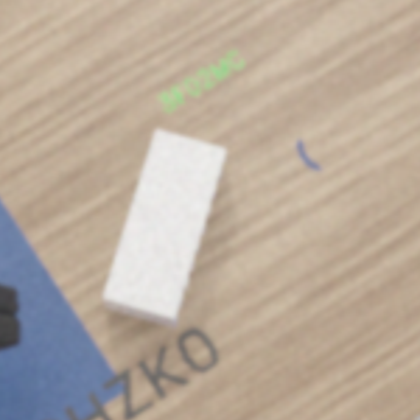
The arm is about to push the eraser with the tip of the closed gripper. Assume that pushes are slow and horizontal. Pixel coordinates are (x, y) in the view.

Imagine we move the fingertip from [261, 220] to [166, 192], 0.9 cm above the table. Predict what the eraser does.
It slides, and turns counterclockwise by about 40° (seen from above).
